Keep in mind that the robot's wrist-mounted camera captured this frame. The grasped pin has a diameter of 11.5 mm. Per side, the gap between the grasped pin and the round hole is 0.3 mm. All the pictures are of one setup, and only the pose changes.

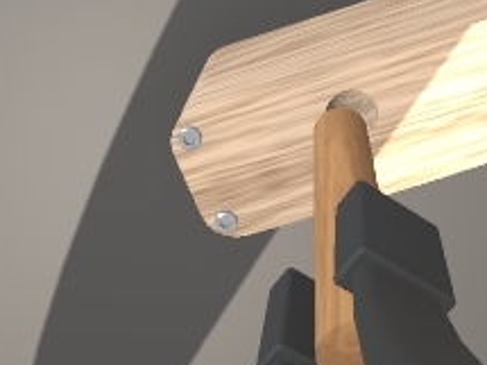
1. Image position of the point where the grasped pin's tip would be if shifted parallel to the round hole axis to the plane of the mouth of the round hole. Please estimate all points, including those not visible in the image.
(338, 114)
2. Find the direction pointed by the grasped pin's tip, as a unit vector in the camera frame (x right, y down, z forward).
[-0.05, -0.28, 0.96]
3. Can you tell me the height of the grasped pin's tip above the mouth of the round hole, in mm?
11

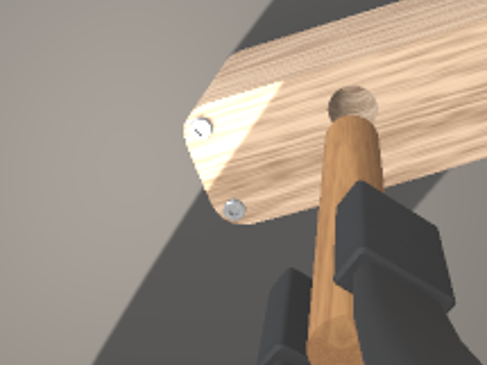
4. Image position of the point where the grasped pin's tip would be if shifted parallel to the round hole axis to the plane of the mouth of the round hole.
(351, 109)
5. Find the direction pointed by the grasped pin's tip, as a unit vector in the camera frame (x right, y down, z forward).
[0.00, -0.25, 0.97]
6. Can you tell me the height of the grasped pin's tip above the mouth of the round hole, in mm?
21

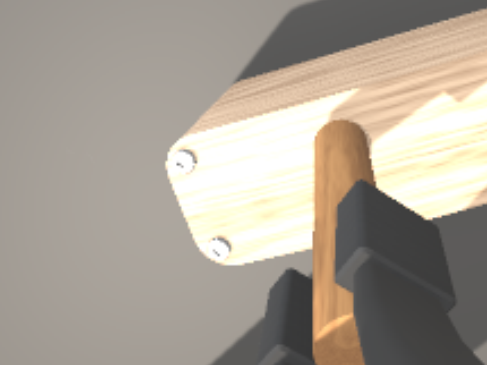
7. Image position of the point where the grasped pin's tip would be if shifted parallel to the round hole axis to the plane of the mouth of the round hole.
(342, 136)
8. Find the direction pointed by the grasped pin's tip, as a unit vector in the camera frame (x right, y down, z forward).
[-0.04, -0.24, 0.97]
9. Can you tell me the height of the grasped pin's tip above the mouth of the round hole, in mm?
5

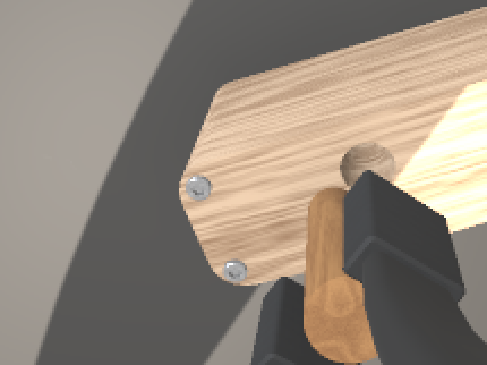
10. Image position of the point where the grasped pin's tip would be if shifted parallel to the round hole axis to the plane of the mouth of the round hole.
(333, 204)
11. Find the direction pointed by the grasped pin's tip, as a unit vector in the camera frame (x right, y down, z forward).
[-0.05, 0.04, 1.00]
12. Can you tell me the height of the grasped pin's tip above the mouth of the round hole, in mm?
4

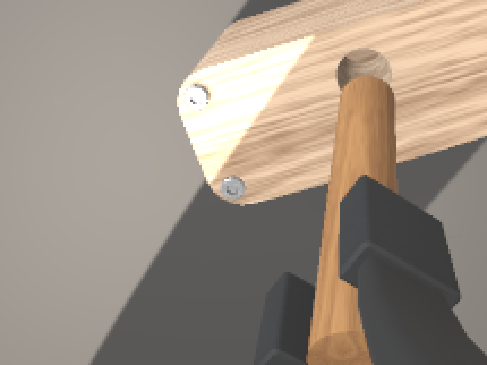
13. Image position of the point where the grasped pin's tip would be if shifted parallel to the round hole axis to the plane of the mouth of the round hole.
(366, 88)
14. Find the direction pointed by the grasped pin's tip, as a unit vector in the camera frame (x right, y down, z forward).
[0.05, -0.40, 0.91]
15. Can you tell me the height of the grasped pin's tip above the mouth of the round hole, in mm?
9

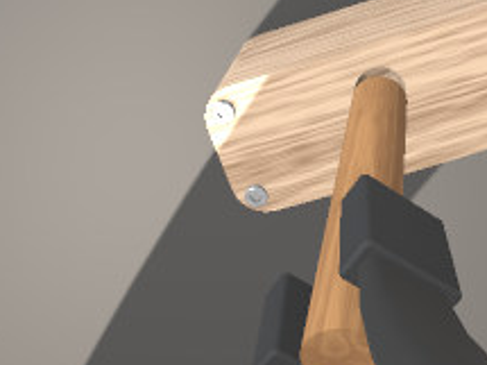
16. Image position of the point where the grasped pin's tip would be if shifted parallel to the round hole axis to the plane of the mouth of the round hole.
(376, 76)
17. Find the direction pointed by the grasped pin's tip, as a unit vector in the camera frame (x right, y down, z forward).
[0.10, -0.40, 0.91]
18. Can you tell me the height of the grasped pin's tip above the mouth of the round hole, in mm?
19

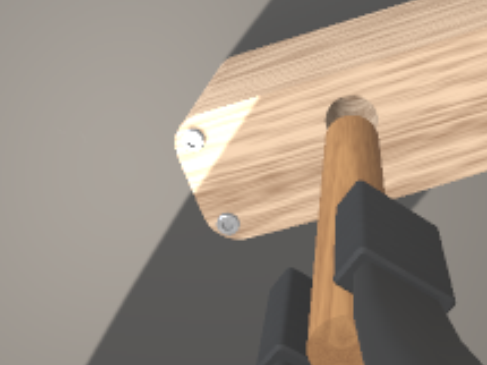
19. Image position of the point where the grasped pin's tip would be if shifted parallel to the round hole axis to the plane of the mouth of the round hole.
(351, 120)
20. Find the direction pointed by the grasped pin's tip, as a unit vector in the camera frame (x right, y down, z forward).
[0.00, -0.25, 0.97]
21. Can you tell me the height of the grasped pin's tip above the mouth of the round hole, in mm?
12

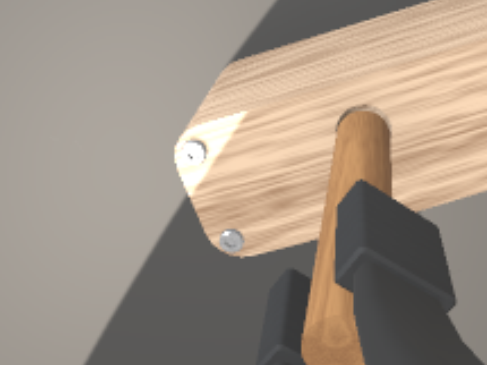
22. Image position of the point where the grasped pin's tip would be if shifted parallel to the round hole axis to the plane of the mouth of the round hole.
(363, 132)
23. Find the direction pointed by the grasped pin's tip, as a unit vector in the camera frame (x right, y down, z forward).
[0.05, -0.26, 0.96]
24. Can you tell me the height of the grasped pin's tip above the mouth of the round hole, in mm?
2
